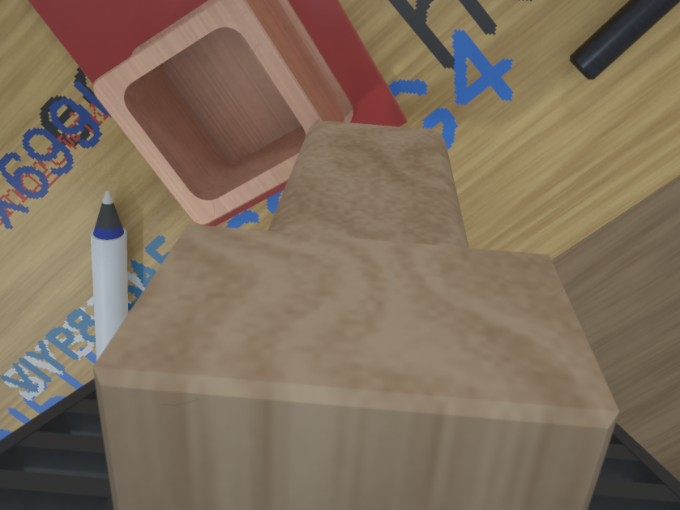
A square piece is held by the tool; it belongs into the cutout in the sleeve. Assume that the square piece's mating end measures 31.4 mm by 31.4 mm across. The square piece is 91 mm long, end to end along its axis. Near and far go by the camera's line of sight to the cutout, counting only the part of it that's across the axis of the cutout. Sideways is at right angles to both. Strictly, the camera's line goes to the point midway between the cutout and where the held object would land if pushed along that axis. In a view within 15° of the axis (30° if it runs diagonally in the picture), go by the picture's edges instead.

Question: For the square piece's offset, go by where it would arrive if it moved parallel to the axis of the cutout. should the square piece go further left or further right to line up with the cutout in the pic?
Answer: further left

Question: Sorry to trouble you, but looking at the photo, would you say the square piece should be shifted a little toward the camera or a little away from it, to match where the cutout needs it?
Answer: toward

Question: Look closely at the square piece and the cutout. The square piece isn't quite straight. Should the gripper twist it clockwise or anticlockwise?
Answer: anticlockwise

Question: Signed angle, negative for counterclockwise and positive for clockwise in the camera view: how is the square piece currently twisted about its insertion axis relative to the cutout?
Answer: 35°
